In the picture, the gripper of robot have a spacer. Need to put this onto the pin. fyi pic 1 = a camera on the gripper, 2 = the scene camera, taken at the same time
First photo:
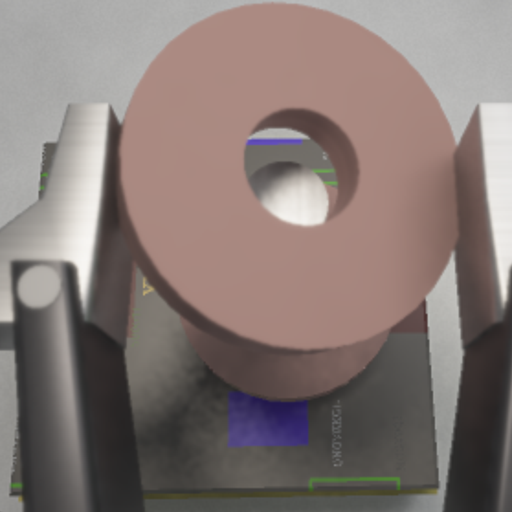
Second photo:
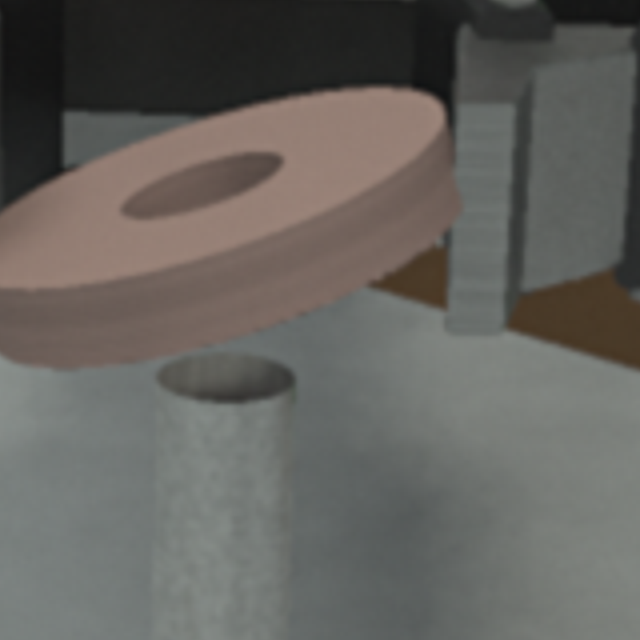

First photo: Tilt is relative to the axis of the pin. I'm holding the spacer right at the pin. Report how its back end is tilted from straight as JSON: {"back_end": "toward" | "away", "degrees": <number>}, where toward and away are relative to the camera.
{"back_end": "toward", "degrees": 2.8}
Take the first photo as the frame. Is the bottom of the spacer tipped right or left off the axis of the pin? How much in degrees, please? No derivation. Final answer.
left, 18.5°
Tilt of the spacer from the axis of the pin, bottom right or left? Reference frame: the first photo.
left
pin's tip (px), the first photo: (284, 202)
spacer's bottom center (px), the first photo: (283, 182)
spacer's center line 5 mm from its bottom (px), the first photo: (295, 171)
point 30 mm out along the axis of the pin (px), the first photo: (281, 122)
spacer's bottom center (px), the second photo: (227, 265)
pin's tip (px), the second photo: (226, 377)
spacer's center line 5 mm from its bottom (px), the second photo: (211, 214)
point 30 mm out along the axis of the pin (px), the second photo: (232, 62)
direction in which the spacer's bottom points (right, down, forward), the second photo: [0.29, 0.85, 0.43]
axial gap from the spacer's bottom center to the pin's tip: 10.8 mm
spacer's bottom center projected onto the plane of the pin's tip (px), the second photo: (225, 375)
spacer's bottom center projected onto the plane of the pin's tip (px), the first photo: (284, 206)
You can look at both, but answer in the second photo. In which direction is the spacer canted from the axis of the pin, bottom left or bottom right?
right
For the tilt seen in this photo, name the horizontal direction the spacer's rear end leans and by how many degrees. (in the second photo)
Left, 18.4°
